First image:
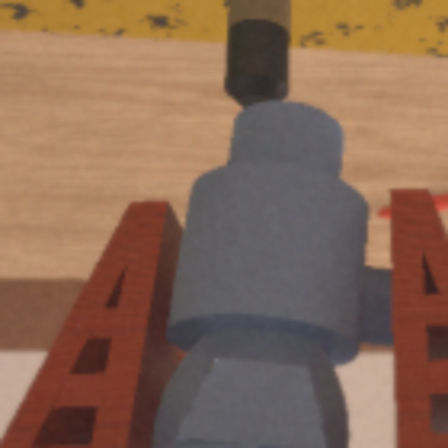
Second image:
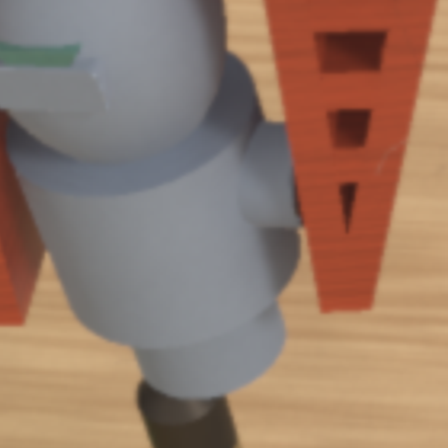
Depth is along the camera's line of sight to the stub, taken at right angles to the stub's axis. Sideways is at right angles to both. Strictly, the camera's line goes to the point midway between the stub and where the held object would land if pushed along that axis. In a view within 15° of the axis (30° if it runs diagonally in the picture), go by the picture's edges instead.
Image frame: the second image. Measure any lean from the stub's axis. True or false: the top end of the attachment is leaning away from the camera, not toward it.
True
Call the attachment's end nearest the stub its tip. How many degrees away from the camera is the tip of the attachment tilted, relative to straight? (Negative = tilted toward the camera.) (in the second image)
-7°
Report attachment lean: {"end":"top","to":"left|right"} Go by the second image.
{"end":"top","to":"left"}
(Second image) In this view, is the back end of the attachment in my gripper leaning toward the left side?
Yes
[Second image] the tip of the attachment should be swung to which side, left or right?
left
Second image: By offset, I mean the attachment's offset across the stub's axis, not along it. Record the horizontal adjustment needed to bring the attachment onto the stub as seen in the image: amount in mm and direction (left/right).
3.6 mm left
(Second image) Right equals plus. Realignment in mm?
-3.6 mm
